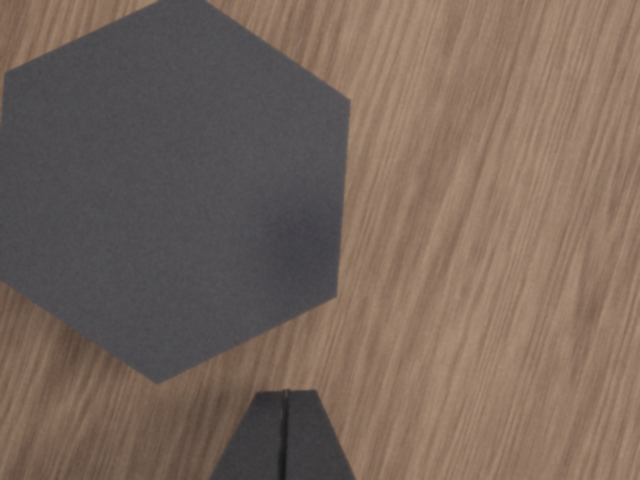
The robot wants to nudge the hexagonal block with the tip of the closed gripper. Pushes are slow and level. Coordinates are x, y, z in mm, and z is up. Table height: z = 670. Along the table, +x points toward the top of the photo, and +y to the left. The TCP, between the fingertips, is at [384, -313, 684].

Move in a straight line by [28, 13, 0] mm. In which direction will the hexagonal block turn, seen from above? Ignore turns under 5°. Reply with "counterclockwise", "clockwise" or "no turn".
no turn

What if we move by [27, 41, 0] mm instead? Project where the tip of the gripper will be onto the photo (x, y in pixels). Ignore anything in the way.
[112, 291]
